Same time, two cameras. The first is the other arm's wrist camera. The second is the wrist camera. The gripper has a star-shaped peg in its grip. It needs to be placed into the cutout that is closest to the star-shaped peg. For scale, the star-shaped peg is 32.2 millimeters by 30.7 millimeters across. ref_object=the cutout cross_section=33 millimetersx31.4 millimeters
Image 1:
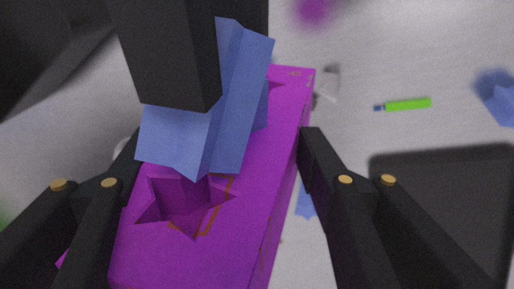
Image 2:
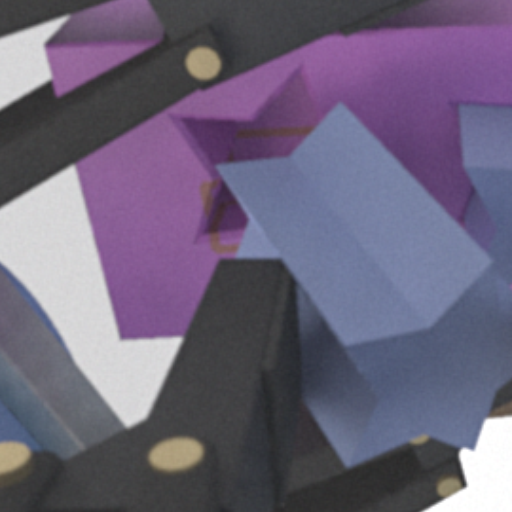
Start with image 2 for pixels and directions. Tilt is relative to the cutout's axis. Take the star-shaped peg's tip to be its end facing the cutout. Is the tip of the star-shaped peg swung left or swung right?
It's swung left.
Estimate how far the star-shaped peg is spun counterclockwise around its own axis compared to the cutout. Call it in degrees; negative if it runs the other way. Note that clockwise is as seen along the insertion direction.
-4
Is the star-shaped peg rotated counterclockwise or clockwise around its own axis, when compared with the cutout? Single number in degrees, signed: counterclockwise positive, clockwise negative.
-4
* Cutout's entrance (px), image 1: (184, 195)
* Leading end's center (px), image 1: (187, 161)
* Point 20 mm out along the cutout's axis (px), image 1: (174, 148)
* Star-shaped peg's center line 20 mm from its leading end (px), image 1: (201, 100)
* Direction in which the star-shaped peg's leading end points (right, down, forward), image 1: [-0.27, 0.94, 0.22]
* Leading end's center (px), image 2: (309, 204)
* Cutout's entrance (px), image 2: (279, 176)
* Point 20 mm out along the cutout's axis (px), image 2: (264, 234)
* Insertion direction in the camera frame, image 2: [-0.07, -0.53, 0.84]
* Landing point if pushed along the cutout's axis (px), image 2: (315, 175)
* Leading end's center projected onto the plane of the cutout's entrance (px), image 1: (192, 184)
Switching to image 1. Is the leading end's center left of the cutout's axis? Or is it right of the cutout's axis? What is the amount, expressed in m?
0.003 m right
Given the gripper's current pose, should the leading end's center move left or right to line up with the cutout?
Left
